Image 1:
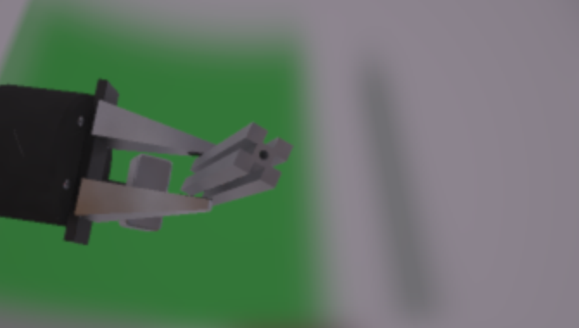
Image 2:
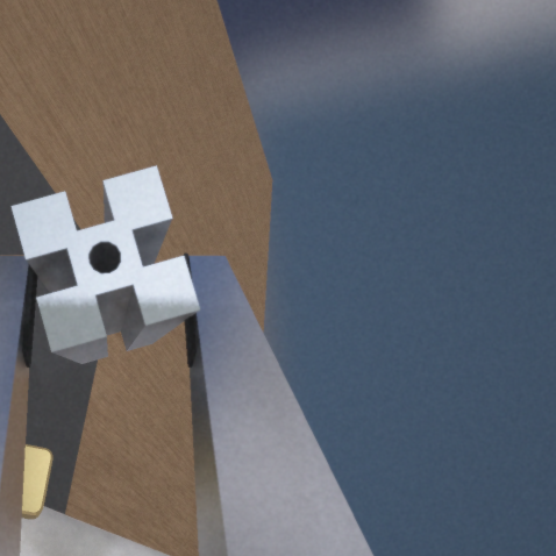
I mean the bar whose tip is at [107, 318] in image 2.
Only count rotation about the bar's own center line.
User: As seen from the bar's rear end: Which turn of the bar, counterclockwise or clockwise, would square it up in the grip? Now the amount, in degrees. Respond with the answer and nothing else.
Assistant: clockwise, 16 degrees

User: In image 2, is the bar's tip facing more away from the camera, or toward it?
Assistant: away

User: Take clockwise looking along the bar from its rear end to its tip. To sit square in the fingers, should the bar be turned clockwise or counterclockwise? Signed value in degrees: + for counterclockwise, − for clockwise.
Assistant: -16
